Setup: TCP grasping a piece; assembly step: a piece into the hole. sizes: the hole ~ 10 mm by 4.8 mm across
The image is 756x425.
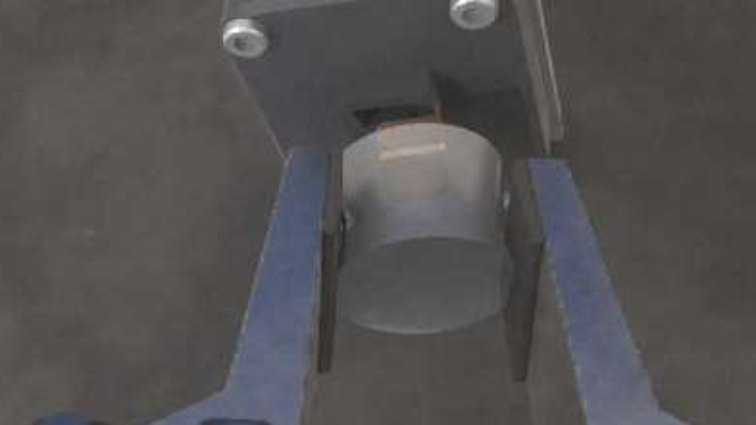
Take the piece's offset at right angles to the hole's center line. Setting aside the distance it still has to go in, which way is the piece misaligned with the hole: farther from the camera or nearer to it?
Nearer

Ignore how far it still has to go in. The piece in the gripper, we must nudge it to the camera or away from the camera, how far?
Away from the camera, 1 mm.

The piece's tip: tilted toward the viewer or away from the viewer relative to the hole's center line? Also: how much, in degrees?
9° away

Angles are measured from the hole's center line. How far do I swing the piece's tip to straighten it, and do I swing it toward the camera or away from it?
9°, toward the camera

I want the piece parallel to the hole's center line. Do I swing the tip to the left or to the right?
right

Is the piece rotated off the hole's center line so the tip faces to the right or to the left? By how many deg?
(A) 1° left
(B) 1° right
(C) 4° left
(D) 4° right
C
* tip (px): [411, 128]
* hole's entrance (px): [387, 116]
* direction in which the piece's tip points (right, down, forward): [-0.03, -0.71, 0.70]
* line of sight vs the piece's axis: 46°
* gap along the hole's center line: 3 mm
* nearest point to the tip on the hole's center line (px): [387, 130]
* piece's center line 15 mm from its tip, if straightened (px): [409, 212]
